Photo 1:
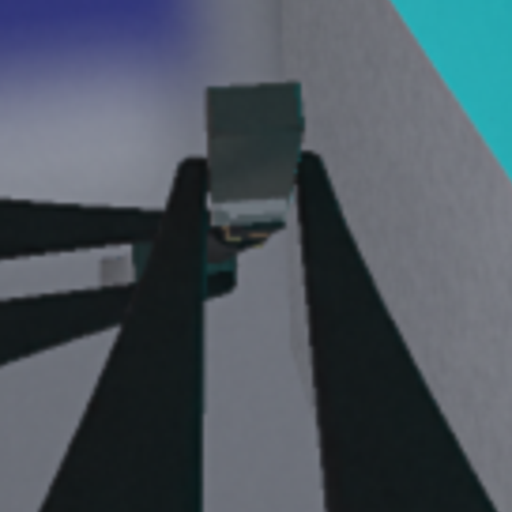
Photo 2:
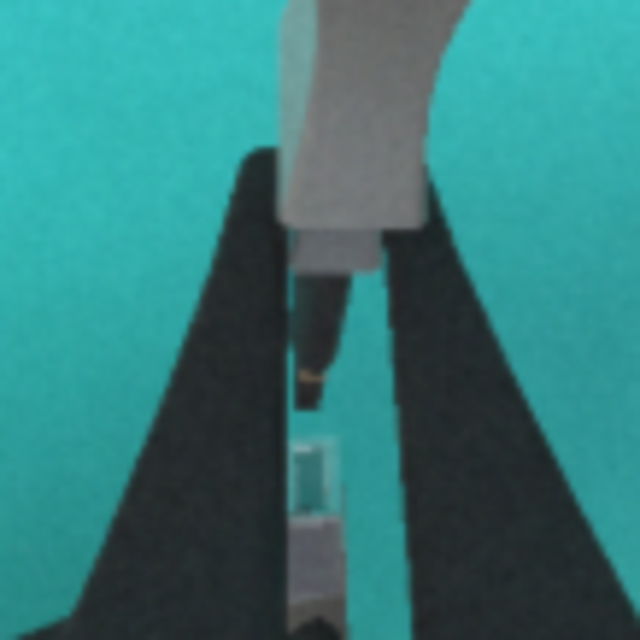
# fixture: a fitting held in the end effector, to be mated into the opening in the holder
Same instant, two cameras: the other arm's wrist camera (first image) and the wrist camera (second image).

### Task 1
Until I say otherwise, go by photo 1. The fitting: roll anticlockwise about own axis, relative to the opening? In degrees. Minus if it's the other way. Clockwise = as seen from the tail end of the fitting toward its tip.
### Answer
-1
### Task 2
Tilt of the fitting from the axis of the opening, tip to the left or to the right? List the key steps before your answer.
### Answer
Tip at (264, 220)
20 mm back along its center line: (222, 242)
If it were straight, that would be at (260, 253)
The difference has a component of 38.2 px to the left
At about 6.16 px/mm, that's 38.2 / 6.16 = 6.2 mm
Its tail end leans asin(6.2 / 20) = 18° that way, so its tip points to the right
=> Right
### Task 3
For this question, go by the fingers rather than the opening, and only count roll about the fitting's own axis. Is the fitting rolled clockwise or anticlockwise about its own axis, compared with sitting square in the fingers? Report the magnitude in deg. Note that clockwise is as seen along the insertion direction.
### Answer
Clockwise, 1°
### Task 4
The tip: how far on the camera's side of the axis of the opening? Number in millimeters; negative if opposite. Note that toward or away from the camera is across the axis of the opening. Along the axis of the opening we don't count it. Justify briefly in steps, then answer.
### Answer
Photo 1: tip at (264, 220), opening at (248, 203)
Photo 2: tip at (305, 377), opening at (309, 477)
Let g be the gap along the axis, d the offset away from photo 1's camera, and s the offset to the right in photo 1
s ≈ 2.5 mm
In photo 1 it looks 2.5 mm out along the axis: 0.28 g - 0.96 d + 0.03 s = 2.5
In photo 2 it looks 8.9 mm out along the axis: 0.65 g + 0.13 d + 0.75 s = 8.9
Solving: g = 10.7 mm, d = 0.6 mm
=> -0.6
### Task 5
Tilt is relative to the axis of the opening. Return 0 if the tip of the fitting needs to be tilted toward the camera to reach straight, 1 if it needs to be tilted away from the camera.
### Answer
1
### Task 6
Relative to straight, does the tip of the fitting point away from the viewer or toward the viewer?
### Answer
toward
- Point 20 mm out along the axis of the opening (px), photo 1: (245, 239)
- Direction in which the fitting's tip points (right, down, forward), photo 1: [0.43, -0.28, -0.86]
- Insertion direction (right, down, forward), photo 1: [0.13, -0.37, -0.92]
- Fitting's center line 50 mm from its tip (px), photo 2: (361, 50)
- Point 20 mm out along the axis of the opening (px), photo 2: (301, 323)
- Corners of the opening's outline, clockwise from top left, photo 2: (294, 449), (322, 446), (325, 506), (296, 509)
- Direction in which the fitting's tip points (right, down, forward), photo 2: [-0.20, 0.62, 0.76]
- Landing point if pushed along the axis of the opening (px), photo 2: (309, 455)
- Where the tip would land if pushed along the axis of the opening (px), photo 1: (266, 200)
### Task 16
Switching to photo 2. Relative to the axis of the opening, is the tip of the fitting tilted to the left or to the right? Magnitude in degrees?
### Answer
Left, 6°
